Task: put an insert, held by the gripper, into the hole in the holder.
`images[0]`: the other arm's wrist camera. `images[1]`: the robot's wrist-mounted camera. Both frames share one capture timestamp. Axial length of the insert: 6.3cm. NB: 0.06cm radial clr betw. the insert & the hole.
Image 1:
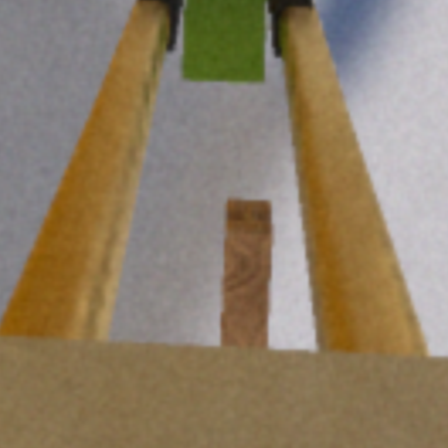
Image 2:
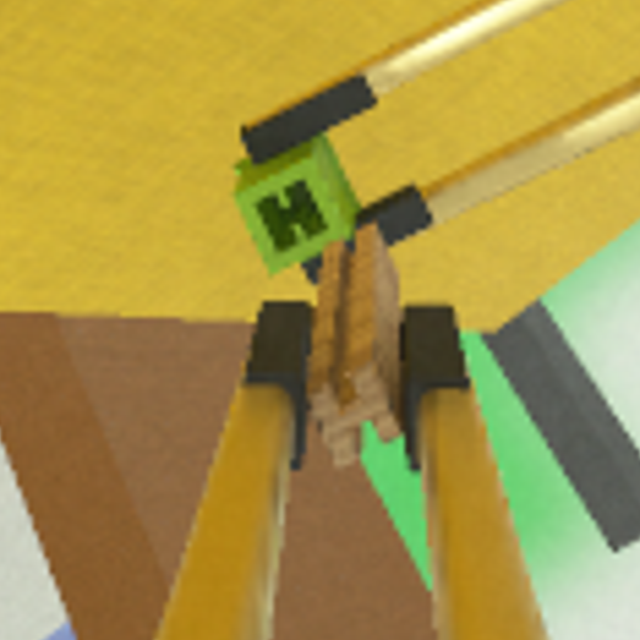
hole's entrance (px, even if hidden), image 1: [223, 61]
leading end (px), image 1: [249, 213]
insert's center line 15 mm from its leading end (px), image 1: [245, 289]
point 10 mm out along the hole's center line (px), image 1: [221, 109]
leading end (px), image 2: [361, 258]
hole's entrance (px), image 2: [291, 216]
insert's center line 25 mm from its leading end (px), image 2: [359, 307]
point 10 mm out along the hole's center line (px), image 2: [287, 230]
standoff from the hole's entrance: 23.5 mm
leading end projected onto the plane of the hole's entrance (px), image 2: [362, 220]
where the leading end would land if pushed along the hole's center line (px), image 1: [254, 93]
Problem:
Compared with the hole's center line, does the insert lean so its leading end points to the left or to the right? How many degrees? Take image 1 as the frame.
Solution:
0°
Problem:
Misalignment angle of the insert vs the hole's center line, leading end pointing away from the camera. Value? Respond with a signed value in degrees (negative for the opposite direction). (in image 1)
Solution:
0
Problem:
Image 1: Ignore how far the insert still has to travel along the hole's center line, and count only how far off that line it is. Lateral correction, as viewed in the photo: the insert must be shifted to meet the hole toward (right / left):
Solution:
Left
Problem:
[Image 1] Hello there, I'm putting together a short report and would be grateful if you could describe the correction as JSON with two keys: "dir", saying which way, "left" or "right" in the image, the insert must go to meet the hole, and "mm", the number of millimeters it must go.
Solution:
{"dir": "left", "mm": 6.3}
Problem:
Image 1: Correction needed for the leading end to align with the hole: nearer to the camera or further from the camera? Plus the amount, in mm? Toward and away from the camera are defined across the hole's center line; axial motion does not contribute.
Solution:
10.8 mm further
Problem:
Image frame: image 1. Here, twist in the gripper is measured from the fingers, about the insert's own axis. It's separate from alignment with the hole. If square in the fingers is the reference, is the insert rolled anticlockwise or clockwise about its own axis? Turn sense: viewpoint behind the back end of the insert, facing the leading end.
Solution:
anticlockwise
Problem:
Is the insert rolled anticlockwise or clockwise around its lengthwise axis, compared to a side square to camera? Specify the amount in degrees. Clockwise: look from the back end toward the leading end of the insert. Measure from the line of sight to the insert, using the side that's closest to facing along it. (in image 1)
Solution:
Hard to tell from this view: somewhere between 31° clockwise and 4° anticlockwise. I'd look again from closer, or from another side.
